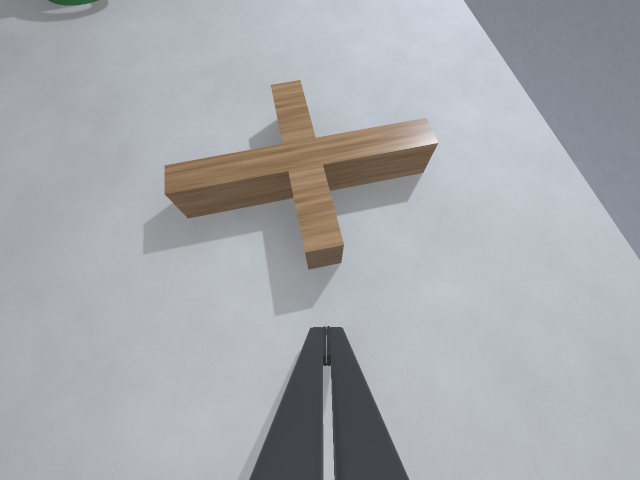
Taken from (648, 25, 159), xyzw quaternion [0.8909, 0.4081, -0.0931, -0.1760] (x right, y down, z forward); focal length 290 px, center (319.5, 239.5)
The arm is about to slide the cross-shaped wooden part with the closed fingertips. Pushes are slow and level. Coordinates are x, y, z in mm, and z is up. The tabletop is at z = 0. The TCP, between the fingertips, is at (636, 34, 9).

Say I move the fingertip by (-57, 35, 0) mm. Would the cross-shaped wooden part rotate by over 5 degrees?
No.

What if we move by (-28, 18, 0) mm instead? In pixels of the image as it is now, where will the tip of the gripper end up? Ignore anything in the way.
(316, 267)
